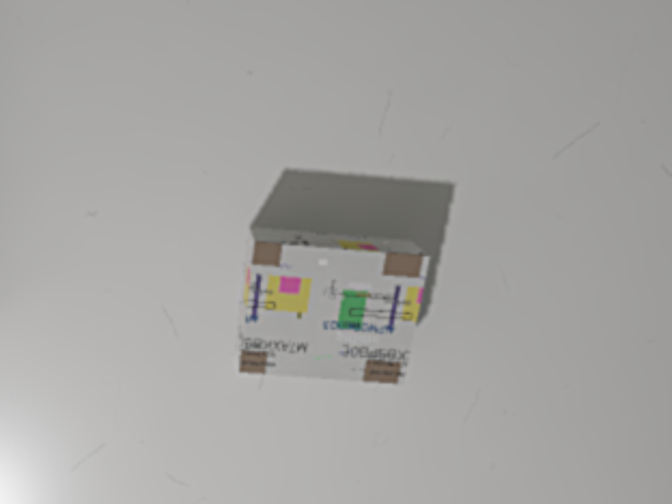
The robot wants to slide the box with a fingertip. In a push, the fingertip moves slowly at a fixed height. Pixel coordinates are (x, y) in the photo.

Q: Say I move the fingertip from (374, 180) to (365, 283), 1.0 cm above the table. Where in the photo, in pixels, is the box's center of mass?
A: (325, 305)

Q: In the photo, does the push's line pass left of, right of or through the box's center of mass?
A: Right of it

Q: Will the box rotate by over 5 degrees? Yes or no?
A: Yes
